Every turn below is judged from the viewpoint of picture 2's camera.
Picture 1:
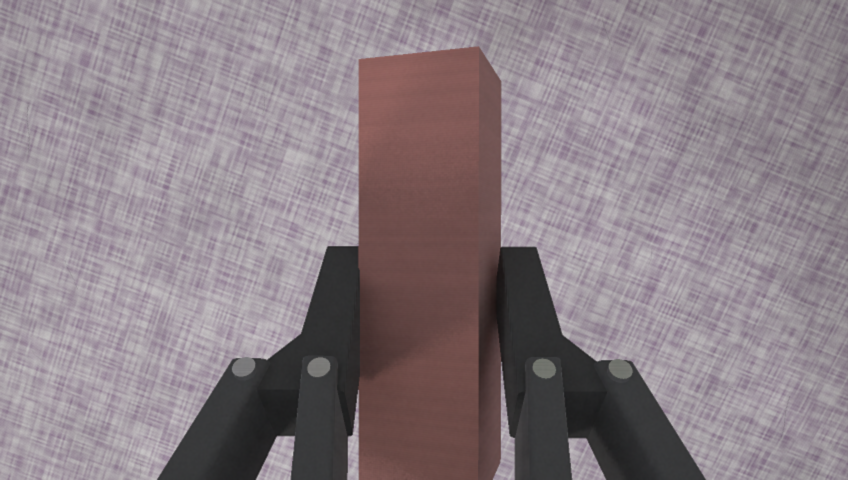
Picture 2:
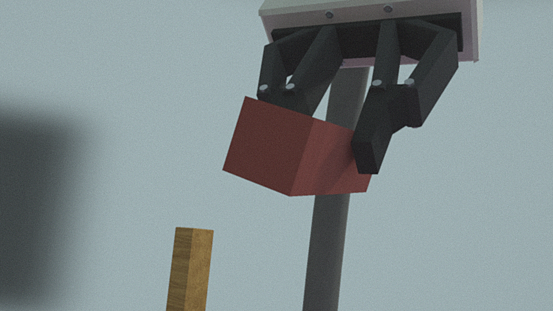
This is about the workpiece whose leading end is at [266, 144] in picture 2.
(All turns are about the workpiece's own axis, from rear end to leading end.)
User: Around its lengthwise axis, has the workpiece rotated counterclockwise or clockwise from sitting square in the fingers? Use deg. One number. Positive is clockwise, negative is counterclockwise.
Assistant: +17
